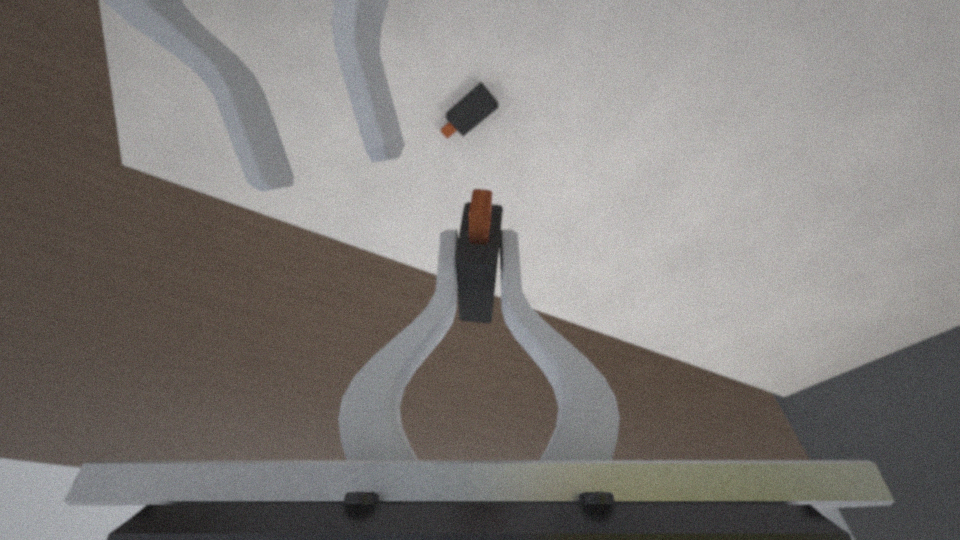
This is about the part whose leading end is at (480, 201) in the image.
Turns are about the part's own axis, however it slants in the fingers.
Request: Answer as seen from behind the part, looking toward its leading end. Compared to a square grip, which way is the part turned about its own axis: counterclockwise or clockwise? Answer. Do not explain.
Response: counterclockwise
